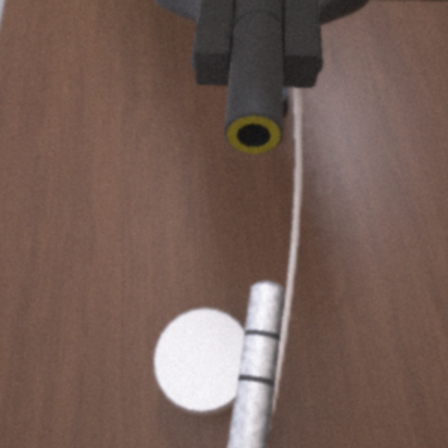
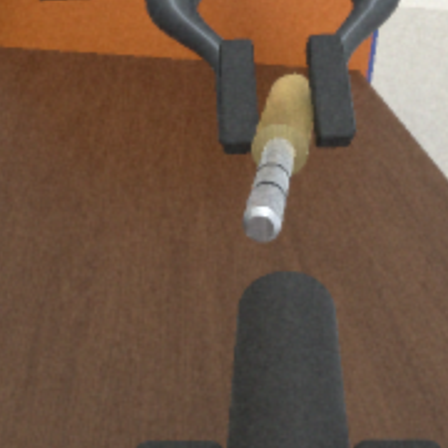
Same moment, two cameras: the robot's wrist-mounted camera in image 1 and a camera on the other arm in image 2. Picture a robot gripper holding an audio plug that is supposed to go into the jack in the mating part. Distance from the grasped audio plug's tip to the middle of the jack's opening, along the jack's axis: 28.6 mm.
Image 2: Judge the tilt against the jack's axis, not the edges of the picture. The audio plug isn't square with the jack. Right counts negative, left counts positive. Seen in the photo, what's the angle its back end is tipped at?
-6°
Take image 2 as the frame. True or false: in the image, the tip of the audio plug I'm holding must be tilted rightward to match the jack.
True
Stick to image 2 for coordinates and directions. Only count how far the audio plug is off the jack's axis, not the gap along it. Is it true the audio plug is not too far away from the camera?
No
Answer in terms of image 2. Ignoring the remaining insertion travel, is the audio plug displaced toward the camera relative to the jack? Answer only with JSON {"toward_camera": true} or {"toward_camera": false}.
{"toward_camera": false}
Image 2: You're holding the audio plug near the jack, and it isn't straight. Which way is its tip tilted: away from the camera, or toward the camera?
toward
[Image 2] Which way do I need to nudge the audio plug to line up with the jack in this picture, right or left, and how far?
Right, 3.8 mm
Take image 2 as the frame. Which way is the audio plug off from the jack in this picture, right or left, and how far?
Left, 3.8 mm
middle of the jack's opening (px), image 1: [253, 135]
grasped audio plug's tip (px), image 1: [268, 285]
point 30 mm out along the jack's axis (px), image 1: [247, 272]
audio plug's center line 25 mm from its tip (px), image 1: [249, 432]
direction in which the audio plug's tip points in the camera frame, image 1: [0.16, -0.90, 0.40]
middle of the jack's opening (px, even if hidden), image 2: [286, 310]
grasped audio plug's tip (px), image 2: [260, 227]
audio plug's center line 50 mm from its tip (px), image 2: [288, 114]
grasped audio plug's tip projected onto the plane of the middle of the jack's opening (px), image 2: [254, 368]
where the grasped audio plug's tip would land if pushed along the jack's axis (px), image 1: [270, 163]
